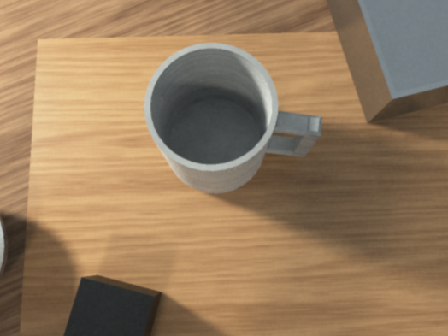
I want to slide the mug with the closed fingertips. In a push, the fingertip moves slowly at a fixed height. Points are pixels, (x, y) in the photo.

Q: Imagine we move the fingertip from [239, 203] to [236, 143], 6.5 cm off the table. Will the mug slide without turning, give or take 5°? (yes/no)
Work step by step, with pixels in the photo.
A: In the photo, it goes mostly up.
The center of mass is at [222, 130]. Projected to the push's height, it's at [222, 122].
The push's line passes right of the center of mass.
Pushing up, right of the center of mass, turns it counterclockwise.
Answer: no
